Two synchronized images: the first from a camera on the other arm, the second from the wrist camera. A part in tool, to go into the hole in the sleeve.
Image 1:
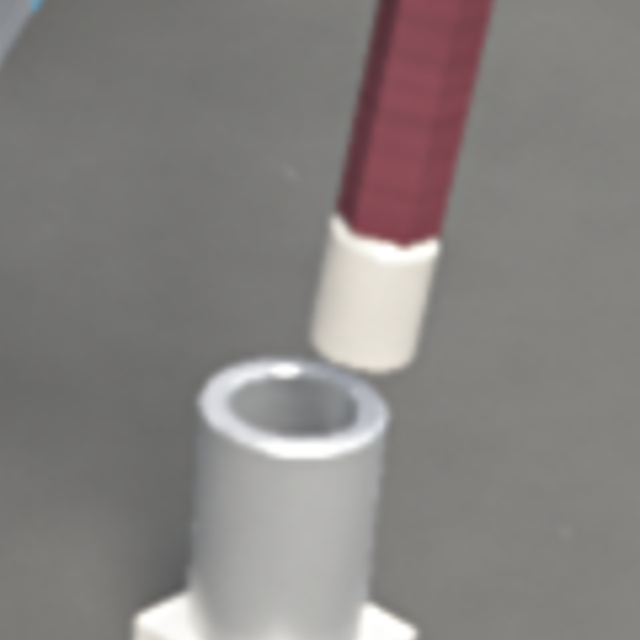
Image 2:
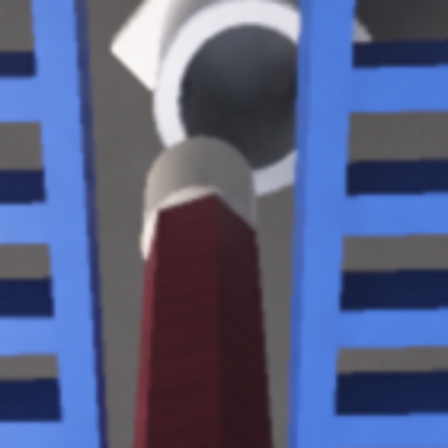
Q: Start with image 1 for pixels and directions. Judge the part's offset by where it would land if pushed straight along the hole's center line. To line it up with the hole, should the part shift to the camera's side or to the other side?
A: the other side
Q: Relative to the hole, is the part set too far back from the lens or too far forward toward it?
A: Too far forward toward the lens, 4.4 mm.
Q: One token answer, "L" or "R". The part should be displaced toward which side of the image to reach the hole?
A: L
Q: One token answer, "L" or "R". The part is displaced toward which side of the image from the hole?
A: R
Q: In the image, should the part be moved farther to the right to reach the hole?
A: No
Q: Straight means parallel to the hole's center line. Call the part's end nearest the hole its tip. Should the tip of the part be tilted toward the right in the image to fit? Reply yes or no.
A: yes
